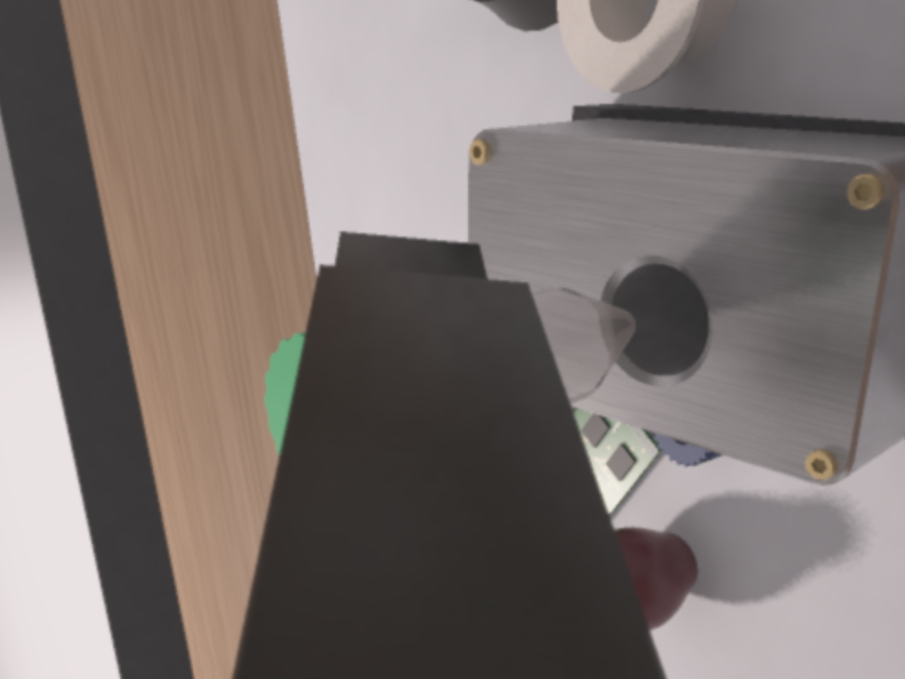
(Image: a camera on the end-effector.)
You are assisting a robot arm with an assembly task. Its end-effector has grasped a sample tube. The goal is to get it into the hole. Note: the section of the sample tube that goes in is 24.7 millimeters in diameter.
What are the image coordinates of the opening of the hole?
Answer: [653, 322]
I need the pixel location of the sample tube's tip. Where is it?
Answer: [624, 324]
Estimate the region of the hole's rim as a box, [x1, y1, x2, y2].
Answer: [606, 264, 704, 377]
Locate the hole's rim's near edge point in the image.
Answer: [701, 306]
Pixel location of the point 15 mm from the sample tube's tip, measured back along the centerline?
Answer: [582, 337]
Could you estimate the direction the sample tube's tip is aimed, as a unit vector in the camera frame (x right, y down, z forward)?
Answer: [0.73, -0.26, 0.64]
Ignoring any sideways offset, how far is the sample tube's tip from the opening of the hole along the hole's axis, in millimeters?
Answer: 2 mm
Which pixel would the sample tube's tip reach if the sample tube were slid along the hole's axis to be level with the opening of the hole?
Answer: [630, 321]
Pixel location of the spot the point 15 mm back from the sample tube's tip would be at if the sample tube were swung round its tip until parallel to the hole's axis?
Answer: [582, 337]
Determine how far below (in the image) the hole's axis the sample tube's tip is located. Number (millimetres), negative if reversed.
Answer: -2
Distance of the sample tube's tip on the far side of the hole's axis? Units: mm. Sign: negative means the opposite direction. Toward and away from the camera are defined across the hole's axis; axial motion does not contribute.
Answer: 6
